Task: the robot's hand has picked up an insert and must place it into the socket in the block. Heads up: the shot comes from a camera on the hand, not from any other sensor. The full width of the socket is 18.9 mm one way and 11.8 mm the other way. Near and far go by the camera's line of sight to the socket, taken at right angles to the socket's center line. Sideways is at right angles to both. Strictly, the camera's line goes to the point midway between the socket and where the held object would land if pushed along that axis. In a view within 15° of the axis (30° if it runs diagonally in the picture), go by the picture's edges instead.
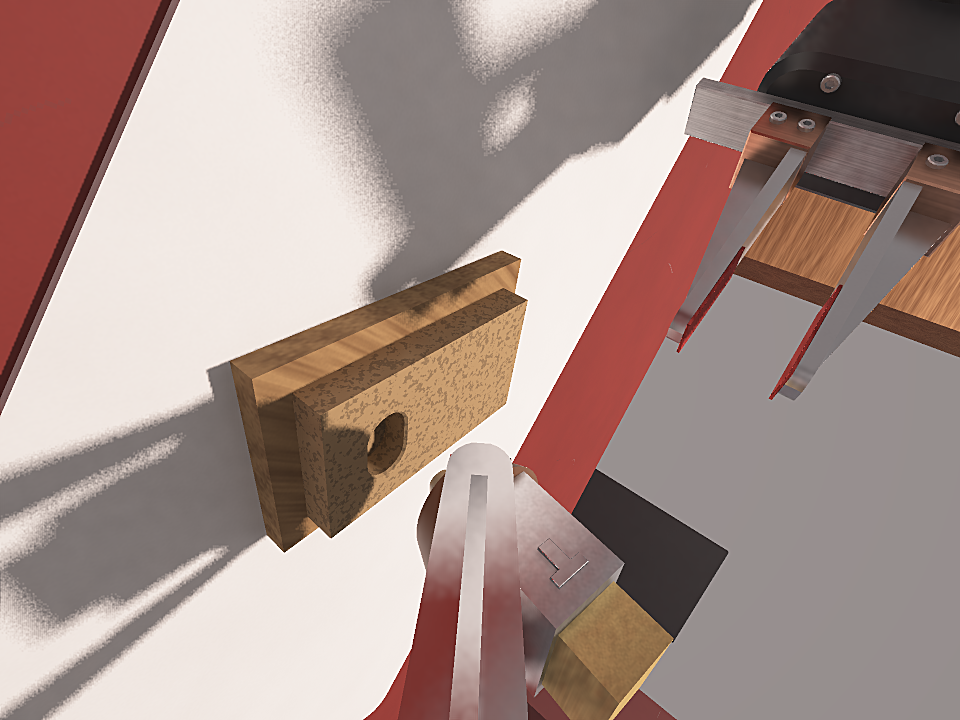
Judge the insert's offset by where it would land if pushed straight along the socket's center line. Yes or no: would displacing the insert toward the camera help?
Yes
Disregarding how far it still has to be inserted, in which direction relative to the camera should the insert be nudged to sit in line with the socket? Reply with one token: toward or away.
toward
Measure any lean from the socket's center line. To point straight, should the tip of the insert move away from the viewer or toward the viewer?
toward
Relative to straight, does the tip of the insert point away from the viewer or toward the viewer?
away
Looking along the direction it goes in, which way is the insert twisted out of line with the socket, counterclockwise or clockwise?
It's twisted 5.6° counterclockwise out of line.
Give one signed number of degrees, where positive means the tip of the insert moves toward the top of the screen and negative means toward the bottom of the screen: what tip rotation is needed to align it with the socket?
-8.8
